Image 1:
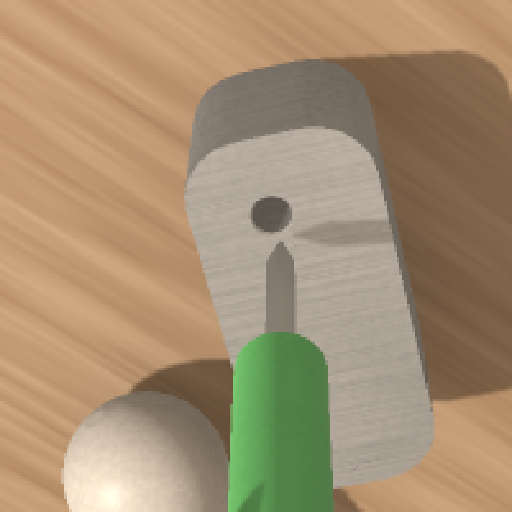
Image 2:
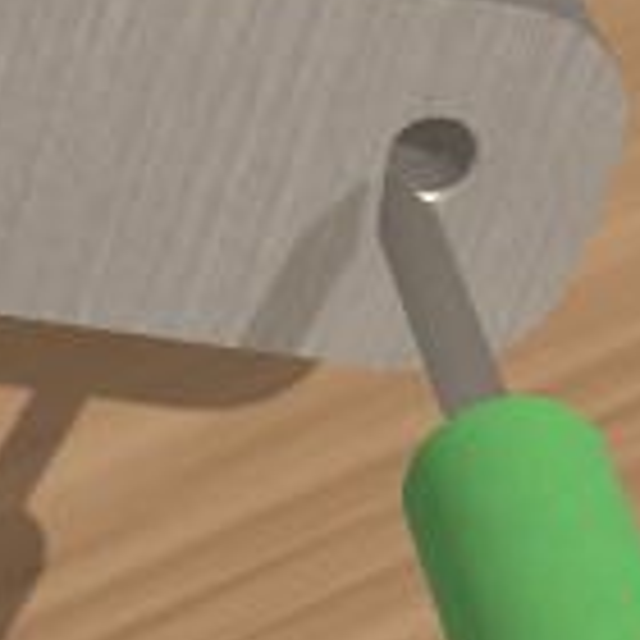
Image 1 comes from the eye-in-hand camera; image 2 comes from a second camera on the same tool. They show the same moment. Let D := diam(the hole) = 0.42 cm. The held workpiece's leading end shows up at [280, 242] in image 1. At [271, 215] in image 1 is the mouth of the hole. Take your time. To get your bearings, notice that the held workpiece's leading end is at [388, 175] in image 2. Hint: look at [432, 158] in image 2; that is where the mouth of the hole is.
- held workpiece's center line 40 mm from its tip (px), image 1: [280, 482]
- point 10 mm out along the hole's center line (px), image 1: [271, 263]
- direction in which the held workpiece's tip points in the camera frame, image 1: [0.00, -0.53, 0.85]
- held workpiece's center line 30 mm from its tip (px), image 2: [541, 578]
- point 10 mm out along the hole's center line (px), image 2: [482, 277]
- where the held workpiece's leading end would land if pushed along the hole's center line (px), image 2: [381, 156]
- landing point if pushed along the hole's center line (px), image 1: [280, 235]
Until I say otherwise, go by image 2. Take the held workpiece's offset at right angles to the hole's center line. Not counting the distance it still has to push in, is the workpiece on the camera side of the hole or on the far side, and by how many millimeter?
On the camera side, 1.2 mm.
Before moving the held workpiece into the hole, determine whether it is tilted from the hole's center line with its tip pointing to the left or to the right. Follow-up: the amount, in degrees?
0 degrees
